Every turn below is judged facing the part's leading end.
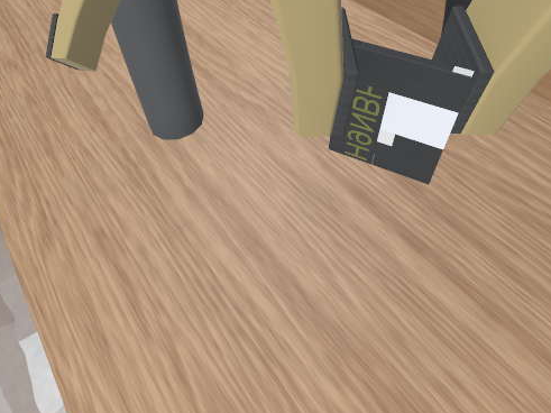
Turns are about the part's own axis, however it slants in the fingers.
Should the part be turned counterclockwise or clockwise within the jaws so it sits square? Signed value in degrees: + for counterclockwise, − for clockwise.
-29
